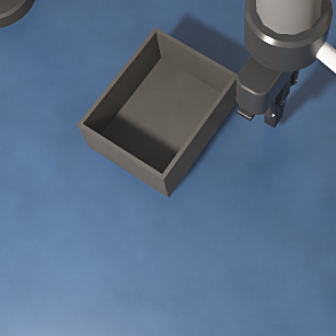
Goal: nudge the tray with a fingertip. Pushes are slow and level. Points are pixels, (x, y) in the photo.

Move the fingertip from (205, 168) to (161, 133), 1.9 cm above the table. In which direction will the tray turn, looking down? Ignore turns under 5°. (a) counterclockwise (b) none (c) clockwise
c
